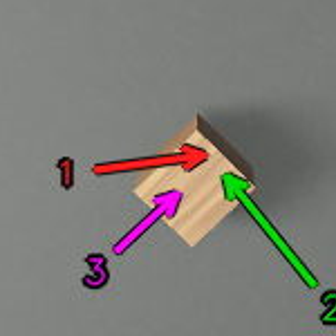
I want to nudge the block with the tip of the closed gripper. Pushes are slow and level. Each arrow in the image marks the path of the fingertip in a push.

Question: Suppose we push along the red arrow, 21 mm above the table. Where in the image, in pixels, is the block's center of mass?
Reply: (194, 178)

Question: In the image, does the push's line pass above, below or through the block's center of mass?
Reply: Above it

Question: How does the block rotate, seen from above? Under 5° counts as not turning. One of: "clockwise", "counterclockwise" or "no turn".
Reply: clockwise
